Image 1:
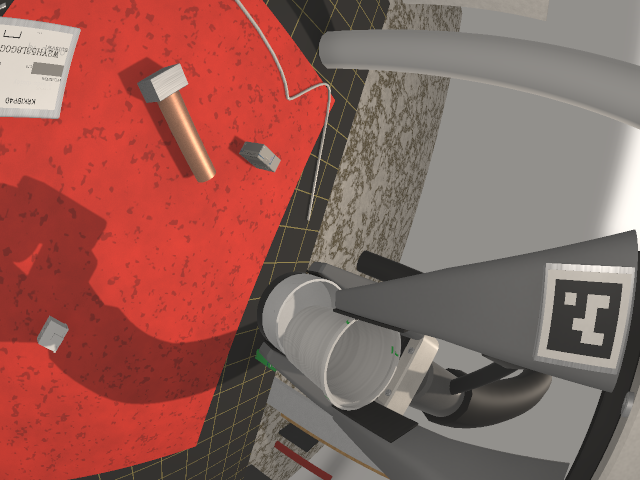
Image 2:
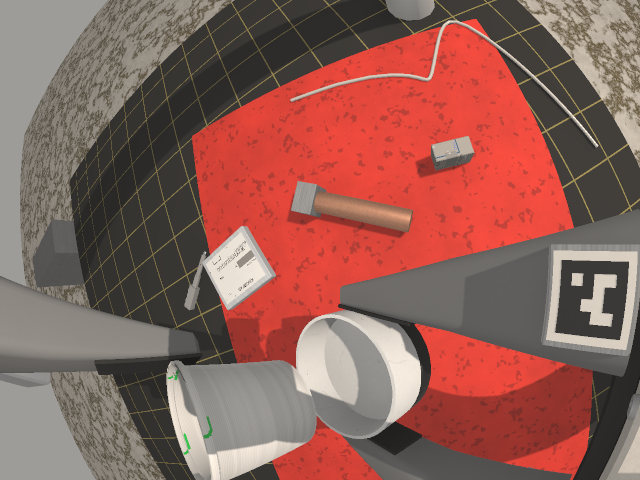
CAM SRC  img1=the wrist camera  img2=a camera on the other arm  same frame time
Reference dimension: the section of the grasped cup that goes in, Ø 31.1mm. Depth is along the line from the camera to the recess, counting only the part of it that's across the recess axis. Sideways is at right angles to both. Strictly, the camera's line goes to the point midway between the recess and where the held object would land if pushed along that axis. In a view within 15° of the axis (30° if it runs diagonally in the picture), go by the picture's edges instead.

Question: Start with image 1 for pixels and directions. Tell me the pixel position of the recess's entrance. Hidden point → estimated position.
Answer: [315, 322]
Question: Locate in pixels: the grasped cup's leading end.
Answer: [312, 337]
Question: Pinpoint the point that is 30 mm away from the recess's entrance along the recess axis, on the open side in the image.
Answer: [353, 341]
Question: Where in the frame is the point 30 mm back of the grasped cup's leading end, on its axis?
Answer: [355, 357]
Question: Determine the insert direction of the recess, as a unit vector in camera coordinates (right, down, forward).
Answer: [-0.58, -0.08, 0.81]
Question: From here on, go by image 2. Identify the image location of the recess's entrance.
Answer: [338, 379]
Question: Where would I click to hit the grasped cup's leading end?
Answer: [287, 402]
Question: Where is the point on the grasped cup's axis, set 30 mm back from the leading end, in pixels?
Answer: [204, 424]
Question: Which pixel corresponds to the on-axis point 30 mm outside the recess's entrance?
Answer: [264, 409]
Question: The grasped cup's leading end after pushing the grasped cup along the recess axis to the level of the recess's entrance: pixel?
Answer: [319, 389]
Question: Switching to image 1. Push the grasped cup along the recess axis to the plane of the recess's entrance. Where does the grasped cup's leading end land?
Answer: [295, 327]
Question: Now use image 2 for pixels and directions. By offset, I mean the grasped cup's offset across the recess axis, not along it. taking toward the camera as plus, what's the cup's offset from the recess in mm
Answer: -12.2 mm
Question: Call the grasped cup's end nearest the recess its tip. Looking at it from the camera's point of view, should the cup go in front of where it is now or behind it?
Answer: front
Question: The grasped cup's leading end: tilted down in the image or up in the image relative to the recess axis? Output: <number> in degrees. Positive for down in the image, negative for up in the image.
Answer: 4
